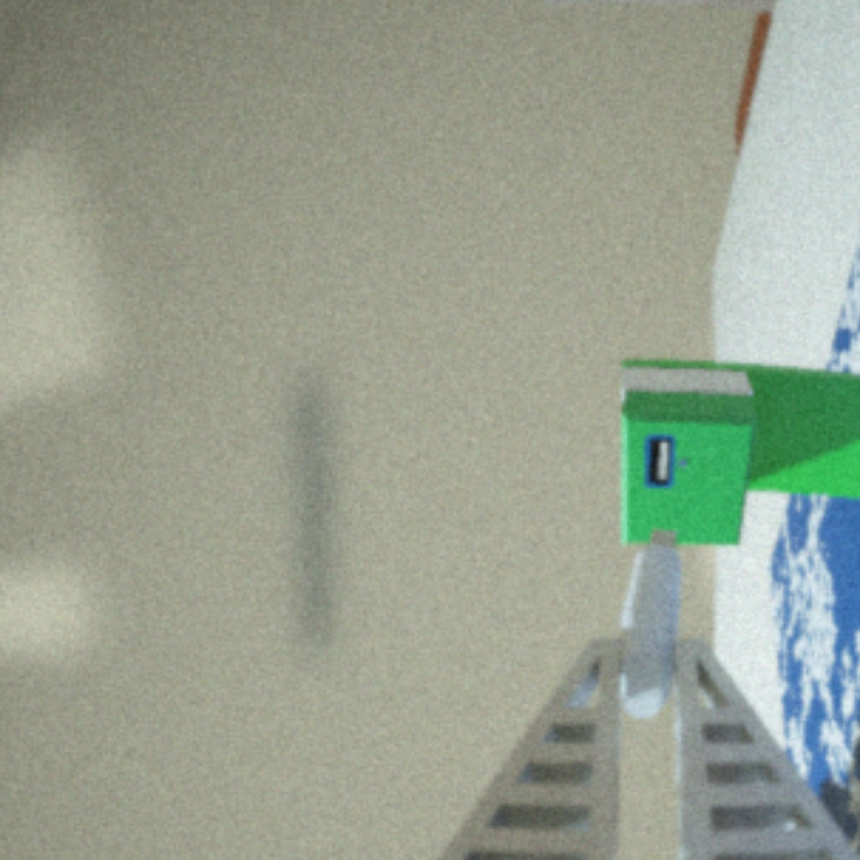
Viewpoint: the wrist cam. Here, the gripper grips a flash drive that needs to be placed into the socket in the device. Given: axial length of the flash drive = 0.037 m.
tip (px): (663, 558)
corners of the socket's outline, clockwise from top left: (649, 438), (671, 439), (668, 484), (648, 484)
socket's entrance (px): (659, 462)
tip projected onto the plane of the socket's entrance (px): (659, 462)
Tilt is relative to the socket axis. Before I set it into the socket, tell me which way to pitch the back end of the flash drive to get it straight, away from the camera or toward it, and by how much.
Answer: Away from the camera by 11°
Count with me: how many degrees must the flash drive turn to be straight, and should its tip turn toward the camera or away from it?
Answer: 11 degrees, toward the camera.
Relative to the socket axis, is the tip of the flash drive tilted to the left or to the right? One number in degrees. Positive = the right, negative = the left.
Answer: 6
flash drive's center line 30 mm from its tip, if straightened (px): (668, 683)
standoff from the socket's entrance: 35.3 mm
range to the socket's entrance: 14.9 cm
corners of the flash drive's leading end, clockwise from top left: (652, 528), (677, 530), (674, 587), (650, 585)
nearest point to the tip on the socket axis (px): (663, 558)
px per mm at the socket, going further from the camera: 3.7
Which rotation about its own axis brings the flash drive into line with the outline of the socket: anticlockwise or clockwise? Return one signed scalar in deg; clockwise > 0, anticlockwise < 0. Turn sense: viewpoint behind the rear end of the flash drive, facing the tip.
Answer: 1
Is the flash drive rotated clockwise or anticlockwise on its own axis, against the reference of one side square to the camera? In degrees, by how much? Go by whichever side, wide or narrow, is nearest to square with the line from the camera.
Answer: anticlockwise, 6°
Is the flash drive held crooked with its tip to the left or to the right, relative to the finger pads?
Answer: right
